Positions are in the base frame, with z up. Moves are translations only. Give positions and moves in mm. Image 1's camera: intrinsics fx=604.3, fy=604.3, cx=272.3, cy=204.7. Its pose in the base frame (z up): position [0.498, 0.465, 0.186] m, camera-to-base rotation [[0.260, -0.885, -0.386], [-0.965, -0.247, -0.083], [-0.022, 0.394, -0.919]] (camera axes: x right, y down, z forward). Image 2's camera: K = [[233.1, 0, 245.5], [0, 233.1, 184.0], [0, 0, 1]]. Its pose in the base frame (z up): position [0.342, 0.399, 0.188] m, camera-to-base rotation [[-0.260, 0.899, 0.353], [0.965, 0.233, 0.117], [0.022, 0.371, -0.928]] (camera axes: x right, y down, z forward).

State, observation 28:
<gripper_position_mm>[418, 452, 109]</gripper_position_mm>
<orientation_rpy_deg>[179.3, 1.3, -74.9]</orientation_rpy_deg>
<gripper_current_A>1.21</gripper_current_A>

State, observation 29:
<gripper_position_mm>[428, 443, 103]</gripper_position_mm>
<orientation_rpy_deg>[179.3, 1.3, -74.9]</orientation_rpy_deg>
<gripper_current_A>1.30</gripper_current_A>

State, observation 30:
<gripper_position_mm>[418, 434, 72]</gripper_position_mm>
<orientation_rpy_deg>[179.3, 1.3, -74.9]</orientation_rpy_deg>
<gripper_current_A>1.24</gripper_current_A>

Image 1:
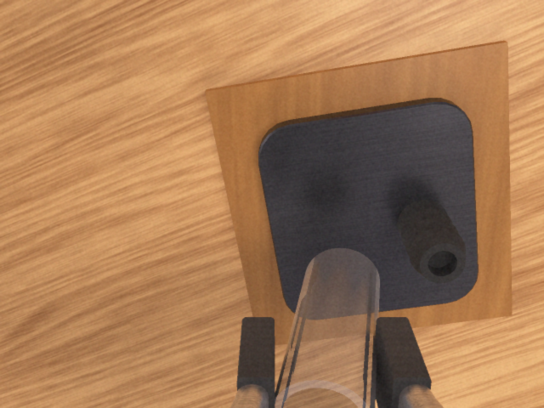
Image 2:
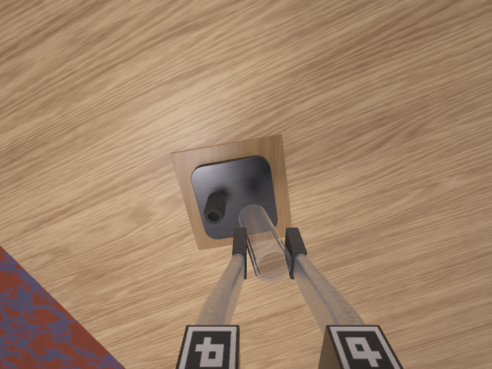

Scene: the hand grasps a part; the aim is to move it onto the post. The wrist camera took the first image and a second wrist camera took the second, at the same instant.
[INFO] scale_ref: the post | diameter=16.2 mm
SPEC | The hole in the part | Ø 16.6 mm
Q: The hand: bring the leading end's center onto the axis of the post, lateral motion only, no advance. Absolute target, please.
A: [428, 407, 72]
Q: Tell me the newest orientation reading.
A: [179.3, 1.3, -74.9]
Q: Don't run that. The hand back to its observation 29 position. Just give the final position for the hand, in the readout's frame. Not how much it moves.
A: [428, 443, 103]
